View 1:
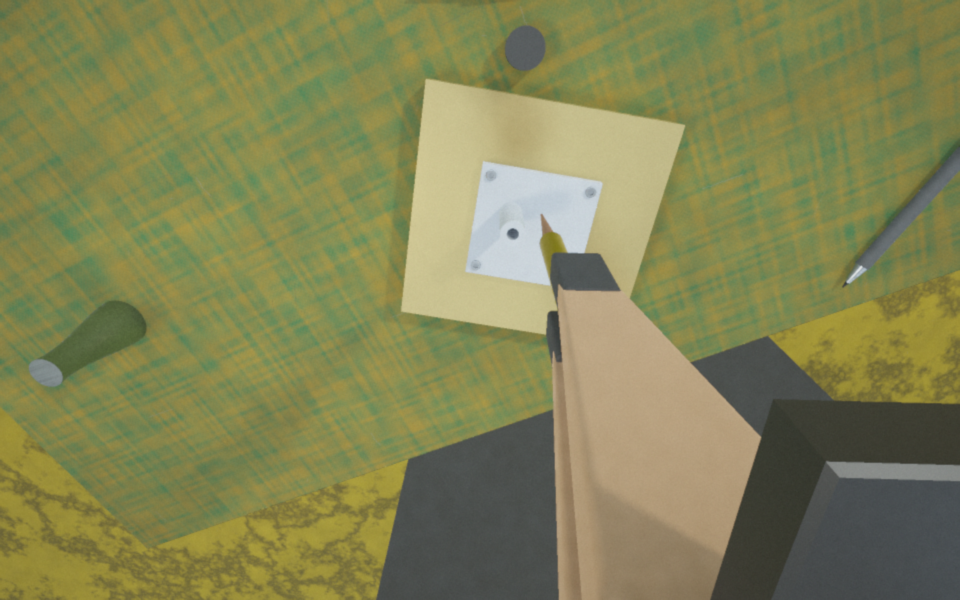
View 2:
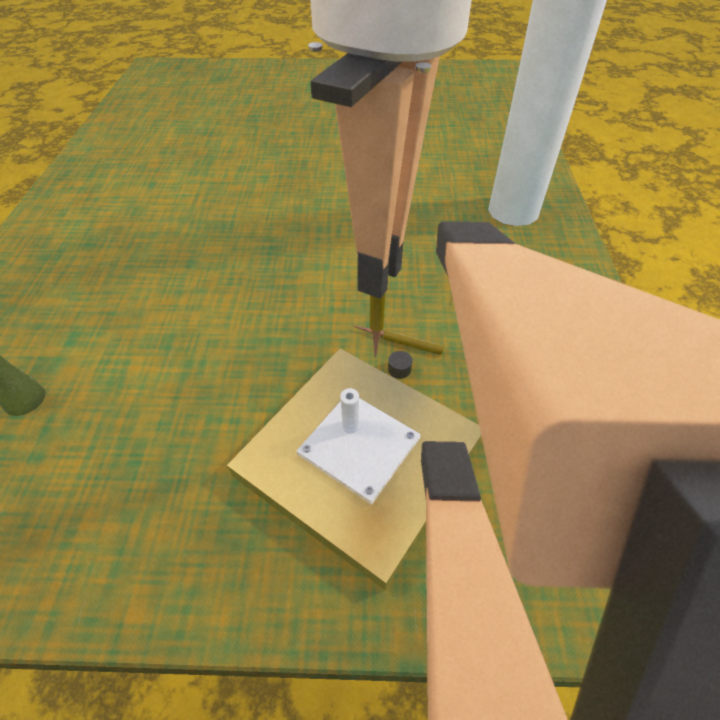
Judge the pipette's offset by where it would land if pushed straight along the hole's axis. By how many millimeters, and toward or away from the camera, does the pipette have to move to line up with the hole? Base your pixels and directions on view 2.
11.1 mm toward the camera.
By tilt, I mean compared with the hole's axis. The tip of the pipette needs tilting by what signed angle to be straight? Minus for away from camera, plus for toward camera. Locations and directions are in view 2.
+3.9°
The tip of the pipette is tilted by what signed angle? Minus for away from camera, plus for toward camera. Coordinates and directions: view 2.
-3.9°
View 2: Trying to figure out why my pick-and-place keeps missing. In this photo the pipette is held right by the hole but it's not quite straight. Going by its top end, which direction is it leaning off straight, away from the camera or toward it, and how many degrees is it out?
Toward the camera, 3.9°
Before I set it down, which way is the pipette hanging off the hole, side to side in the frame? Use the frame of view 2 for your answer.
Right
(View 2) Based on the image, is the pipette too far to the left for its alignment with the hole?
No
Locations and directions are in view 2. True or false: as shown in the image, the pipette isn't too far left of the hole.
True
